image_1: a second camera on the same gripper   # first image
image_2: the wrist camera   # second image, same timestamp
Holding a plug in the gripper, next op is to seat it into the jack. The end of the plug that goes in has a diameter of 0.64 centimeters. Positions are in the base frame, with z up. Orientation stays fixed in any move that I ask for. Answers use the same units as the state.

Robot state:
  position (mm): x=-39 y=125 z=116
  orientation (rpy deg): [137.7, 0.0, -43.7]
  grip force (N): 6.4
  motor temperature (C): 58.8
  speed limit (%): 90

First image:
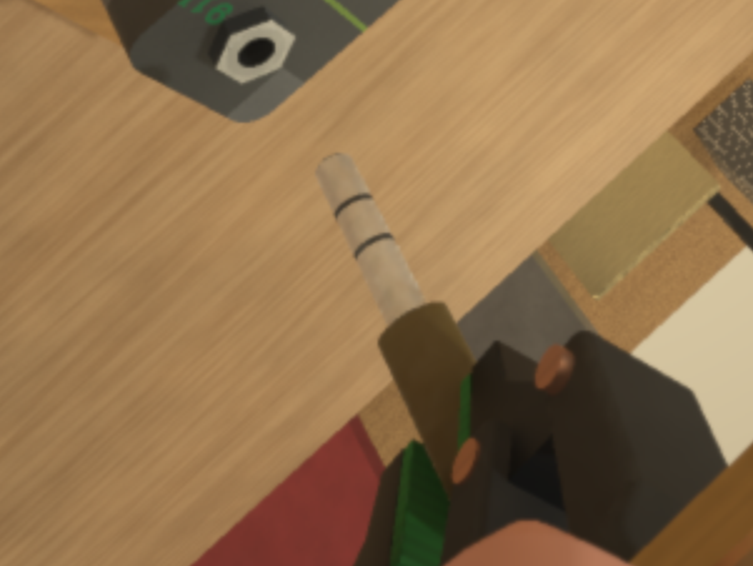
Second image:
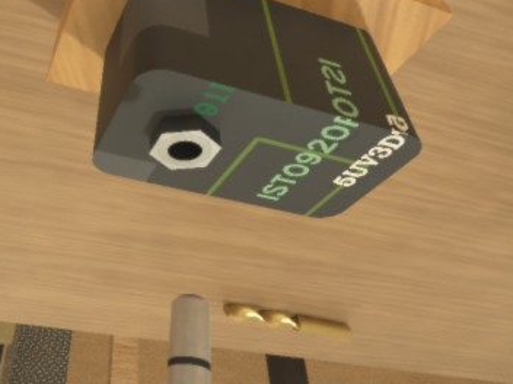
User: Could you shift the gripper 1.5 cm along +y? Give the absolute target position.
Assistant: x=-39 y=140 z=116
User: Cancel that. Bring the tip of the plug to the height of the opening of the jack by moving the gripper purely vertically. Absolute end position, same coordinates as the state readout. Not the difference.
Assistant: x=-39 y=125 z=89
